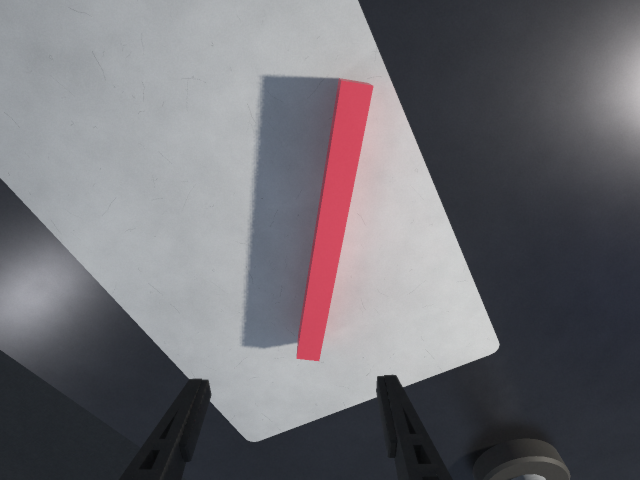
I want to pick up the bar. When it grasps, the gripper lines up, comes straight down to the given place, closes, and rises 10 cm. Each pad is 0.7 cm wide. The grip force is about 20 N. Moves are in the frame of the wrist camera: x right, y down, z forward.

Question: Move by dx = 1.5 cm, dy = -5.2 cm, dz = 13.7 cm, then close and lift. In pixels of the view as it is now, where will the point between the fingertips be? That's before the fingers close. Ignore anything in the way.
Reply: (327, 235)

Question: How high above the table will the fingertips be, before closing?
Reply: 0.9 cm

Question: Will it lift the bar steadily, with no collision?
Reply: Yes.

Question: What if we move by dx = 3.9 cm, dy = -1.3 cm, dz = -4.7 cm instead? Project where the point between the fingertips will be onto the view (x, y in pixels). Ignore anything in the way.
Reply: (459, 410)

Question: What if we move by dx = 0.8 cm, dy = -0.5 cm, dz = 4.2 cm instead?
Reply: (318, 337)
